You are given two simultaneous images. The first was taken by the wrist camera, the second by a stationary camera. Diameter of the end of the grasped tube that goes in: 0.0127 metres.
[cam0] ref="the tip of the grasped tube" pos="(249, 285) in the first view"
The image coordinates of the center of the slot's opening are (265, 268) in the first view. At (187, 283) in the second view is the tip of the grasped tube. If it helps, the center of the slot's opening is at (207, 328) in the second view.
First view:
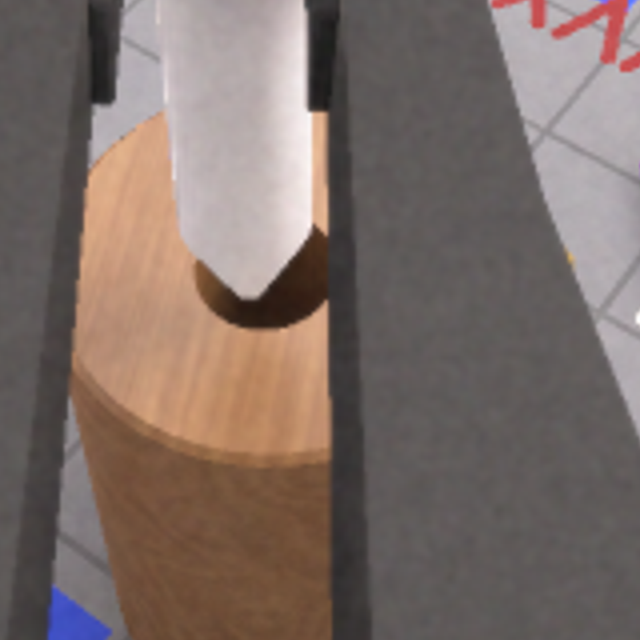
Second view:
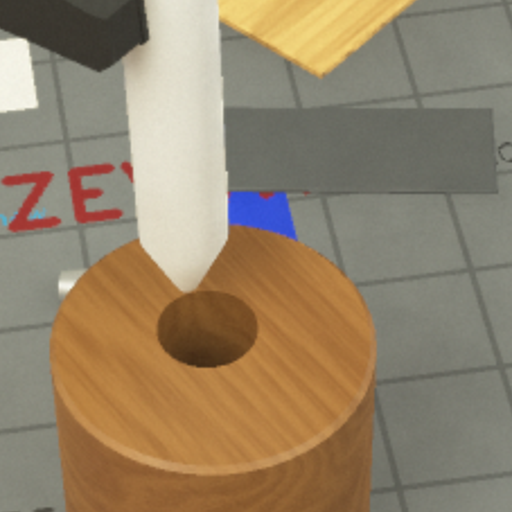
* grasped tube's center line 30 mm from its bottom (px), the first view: (237, 86)
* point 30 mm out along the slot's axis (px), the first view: (248, 76)
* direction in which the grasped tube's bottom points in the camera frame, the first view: [0.02, 0.72, 0.69]
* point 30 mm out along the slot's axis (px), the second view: (202, 184)
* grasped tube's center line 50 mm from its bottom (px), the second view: (170, 32)
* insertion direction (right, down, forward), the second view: [0.07, 0.69, 0.72]
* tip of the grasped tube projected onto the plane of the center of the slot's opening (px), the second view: (188, 305)
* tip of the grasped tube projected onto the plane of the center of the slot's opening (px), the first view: (251, 312)
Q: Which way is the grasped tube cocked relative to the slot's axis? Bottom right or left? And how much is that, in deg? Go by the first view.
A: left, 1.3 degrees
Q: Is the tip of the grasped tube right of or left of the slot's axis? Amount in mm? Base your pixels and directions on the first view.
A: left, 1.8 mm
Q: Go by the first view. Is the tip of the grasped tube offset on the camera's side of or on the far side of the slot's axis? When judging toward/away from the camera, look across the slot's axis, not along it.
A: camera's side
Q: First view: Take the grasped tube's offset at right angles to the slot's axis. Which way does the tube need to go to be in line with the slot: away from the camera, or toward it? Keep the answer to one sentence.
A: It needs to go away from the camera.
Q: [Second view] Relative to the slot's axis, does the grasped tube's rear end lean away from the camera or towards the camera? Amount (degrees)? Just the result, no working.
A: towards, 0.9 degrees
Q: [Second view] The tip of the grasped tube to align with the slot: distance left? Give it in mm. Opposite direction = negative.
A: -2.6
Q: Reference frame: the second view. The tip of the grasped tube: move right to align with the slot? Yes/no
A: yes
